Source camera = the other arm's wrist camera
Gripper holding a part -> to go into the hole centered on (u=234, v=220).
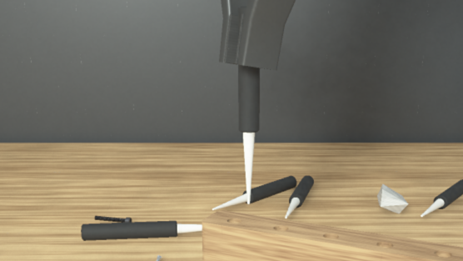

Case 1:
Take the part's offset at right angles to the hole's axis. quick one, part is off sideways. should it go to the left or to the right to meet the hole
to the left
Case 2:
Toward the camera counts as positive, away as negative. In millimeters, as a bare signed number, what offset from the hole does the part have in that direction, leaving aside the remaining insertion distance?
-35
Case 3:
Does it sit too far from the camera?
Yes.
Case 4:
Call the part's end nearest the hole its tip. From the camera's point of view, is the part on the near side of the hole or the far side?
The far side.
